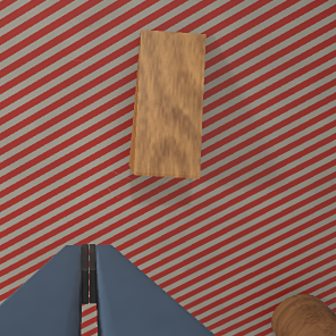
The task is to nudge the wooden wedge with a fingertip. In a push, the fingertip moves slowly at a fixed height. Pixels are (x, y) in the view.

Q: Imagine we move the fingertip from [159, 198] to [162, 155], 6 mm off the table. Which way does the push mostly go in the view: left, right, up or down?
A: up

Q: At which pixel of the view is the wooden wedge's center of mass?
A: [166, 122]

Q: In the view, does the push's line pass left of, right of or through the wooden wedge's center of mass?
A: Through it

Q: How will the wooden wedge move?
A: It slides along with almost no turn.
